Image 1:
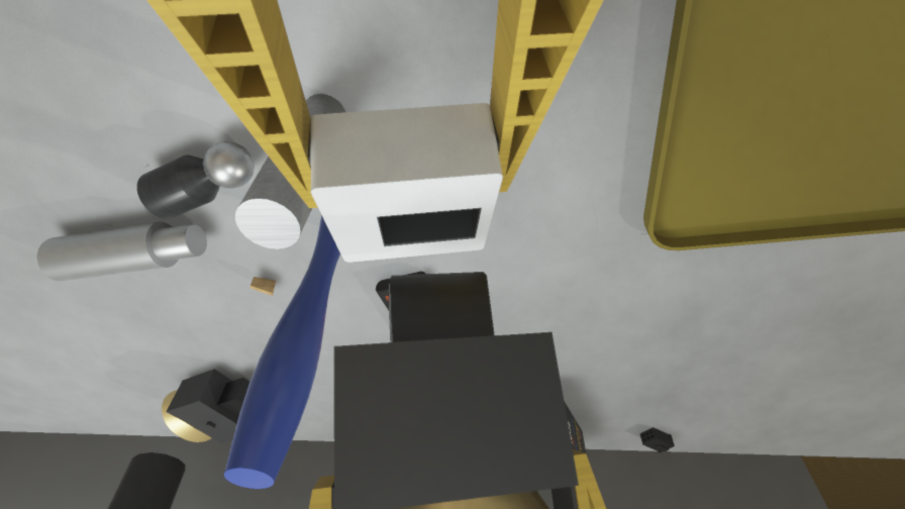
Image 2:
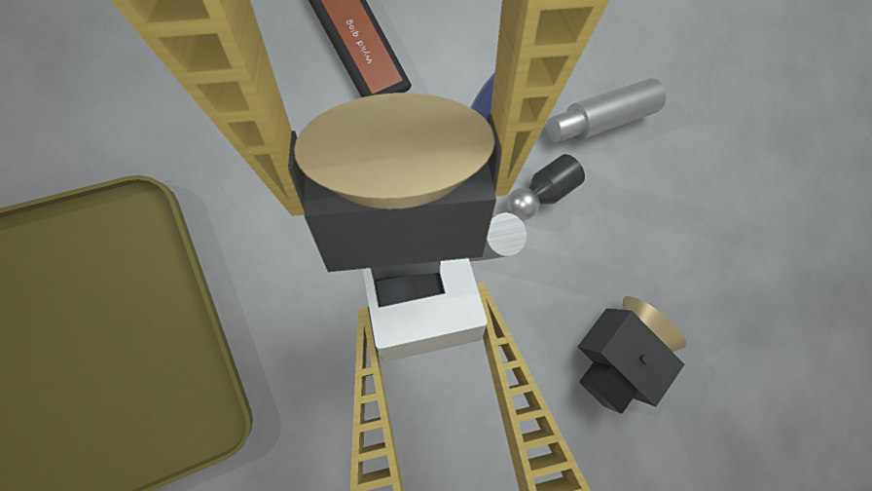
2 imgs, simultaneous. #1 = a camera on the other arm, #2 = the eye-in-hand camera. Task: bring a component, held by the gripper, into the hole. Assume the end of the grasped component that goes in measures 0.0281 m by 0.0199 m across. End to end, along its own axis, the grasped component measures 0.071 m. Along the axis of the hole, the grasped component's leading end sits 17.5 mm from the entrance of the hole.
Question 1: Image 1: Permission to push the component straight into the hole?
Not yet. Turn the component 6° counterclockwise, as seen from its tail end. Shift the component 3 mm closer to the camera. Then push it straight in.
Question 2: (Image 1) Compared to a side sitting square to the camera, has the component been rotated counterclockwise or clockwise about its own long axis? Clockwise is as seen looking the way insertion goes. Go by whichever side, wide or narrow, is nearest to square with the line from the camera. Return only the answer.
clockwise
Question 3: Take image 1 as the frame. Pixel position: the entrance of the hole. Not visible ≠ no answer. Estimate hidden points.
(429, 228)
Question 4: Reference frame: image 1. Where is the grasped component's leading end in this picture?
(434, 283)
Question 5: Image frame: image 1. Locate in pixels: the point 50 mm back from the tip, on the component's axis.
(450, 460)
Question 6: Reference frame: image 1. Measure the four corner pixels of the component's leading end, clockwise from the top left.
(391, 275), (483, 271), (471, 291), (390, 295)
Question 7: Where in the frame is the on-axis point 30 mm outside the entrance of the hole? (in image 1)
(439, 321)
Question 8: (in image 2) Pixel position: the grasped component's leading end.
(404, 255)
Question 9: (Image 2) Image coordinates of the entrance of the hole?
(407, 278)
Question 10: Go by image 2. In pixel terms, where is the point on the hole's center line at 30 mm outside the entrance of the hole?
(403, 246)
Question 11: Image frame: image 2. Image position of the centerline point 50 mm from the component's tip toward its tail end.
(399, 185)
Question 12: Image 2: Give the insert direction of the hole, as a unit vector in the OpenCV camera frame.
[0.00, 0.47, 0.88]
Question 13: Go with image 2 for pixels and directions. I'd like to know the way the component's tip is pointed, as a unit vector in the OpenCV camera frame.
[-0.02, 0.48, 0.88]
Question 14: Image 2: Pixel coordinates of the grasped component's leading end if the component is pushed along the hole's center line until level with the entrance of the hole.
(406, 273)
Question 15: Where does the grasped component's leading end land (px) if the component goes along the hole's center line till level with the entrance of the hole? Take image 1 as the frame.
(429, 231)
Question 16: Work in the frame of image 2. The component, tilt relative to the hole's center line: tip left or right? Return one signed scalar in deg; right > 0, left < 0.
-1
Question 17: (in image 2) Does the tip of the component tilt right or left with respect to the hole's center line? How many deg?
left, 1°
